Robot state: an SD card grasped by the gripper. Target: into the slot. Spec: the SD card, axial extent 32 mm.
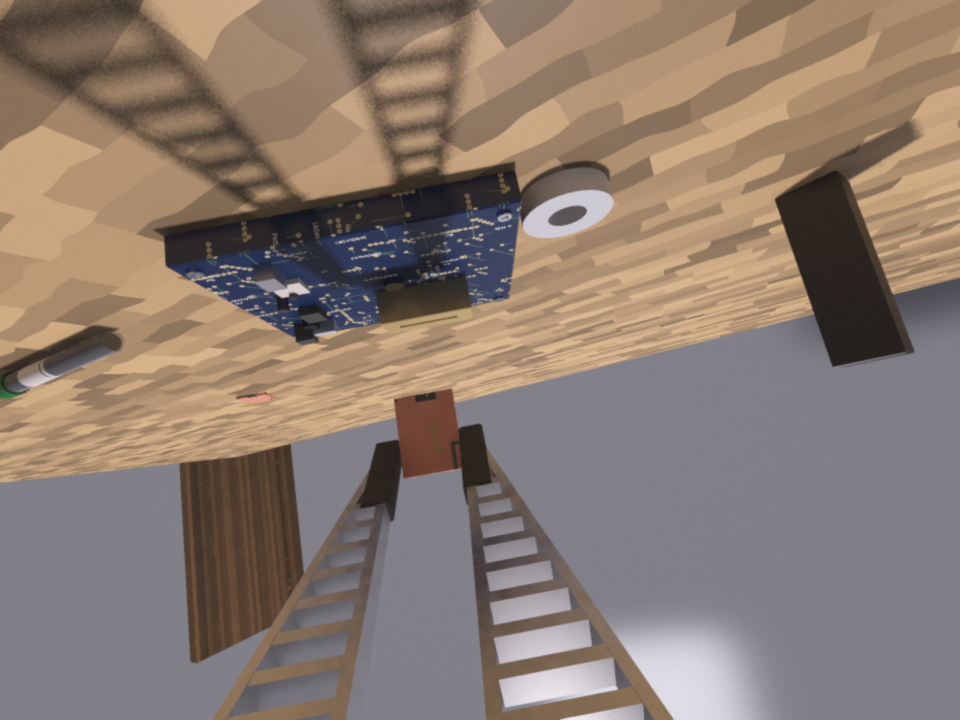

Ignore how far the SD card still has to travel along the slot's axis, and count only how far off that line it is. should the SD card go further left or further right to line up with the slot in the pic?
further right
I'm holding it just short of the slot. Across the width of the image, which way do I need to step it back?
To the right.
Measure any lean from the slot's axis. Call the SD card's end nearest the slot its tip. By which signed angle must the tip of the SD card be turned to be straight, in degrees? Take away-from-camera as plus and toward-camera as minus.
-5°
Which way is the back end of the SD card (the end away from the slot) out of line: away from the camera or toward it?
Toward it
